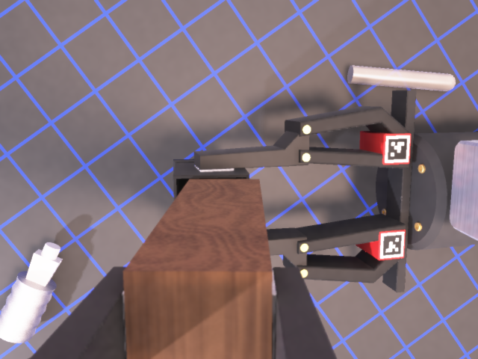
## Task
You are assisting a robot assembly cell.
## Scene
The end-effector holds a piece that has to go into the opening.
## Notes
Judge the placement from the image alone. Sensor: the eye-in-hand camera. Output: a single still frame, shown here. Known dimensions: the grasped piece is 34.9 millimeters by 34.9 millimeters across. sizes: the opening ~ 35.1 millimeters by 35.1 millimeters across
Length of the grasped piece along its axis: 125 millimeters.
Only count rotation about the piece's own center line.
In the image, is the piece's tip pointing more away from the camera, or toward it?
away
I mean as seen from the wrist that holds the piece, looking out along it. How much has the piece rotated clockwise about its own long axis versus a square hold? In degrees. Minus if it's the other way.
0.0
